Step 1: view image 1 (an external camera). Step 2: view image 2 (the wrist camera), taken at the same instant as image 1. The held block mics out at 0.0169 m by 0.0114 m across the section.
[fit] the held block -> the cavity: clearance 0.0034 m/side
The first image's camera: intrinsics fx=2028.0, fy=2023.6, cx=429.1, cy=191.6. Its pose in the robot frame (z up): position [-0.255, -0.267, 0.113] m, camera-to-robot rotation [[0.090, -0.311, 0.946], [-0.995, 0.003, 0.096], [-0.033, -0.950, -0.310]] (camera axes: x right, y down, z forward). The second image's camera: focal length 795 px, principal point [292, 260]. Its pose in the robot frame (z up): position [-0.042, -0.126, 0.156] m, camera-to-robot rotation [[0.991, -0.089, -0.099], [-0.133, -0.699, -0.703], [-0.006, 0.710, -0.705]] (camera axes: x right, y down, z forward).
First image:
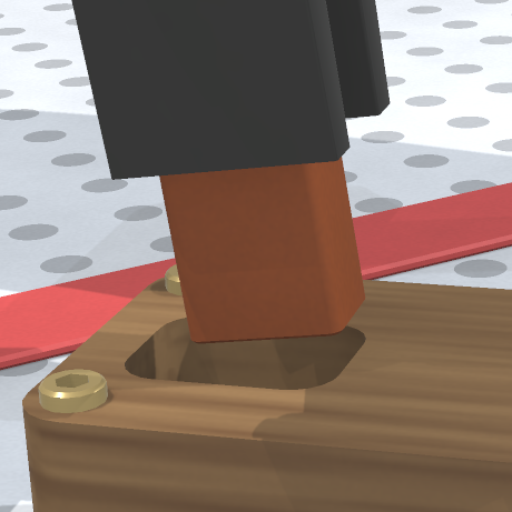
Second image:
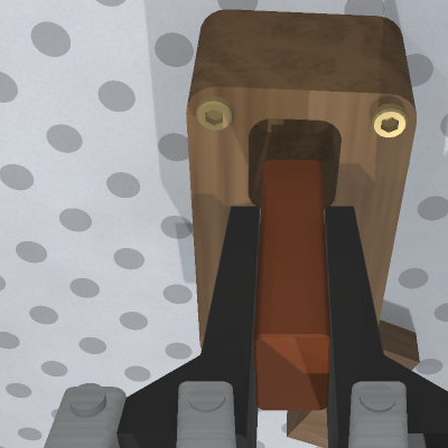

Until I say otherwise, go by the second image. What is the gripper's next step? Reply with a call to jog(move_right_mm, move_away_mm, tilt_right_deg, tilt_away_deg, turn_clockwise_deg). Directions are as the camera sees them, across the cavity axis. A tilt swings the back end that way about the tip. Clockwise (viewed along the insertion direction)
jog(0.2, -4.0, 0, 7, 3)

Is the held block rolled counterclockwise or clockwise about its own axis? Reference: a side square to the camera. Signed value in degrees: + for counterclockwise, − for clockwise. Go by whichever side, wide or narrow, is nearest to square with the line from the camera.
0
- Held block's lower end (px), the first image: [279, 321]
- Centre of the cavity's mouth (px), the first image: [246, 350]
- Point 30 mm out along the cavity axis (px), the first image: [228, 80]
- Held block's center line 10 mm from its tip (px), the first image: [263, 232]
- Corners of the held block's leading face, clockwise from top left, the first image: [222, 307], [369, 297], [341, 336], [187, 345]
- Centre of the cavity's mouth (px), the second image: [293, 167]
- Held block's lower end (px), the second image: [292, 194]
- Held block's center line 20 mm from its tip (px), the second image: [292, 255]
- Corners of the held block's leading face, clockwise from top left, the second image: [263, 158], [321, 158], [319, 228], [265, 228]
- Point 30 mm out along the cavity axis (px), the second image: [292, 274]
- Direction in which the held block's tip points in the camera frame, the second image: [0.00, -0.62, 0.78]
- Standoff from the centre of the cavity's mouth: 4 mm
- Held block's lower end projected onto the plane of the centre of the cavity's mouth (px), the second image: [292, 182]
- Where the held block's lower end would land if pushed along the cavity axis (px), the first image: [281, 353]

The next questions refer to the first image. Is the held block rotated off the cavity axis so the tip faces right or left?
Right

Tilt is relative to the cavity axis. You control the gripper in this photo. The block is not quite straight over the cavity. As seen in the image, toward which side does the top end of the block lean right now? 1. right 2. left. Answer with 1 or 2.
2

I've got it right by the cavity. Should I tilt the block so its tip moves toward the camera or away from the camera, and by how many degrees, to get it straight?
Tip away from the camera, 3°

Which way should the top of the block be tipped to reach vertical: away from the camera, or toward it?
toward
